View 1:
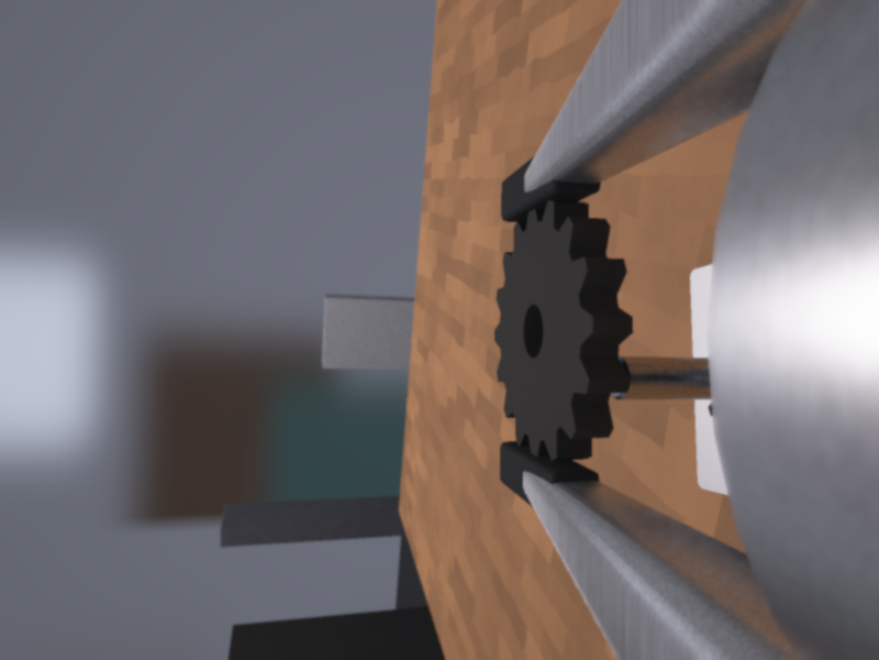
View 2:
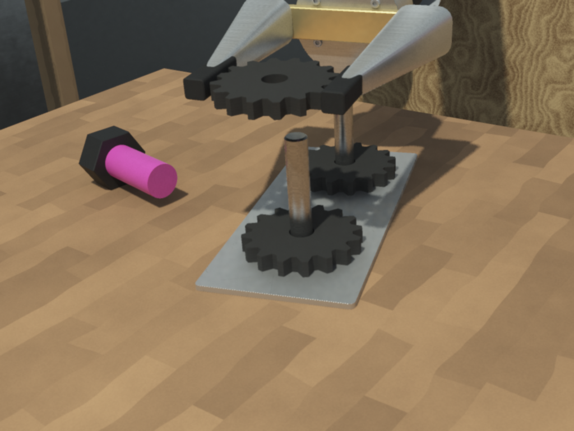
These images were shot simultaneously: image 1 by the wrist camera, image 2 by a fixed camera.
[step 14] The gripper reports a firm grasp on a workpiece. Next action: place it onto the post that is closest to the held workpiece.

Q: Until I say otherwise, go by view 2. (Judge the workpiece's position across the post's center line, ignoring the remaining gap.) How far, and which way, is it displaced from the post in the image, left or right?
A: 7.8 mm left
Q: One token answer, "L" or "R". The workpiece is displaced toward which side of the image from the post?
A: L
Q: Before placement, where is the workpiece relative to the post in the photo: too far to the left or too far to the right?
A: It's too far to the left.
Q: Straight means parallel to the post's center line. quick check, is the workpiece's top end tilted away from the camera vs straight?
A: no
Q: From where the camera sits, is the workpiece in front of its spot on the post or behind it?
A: behind
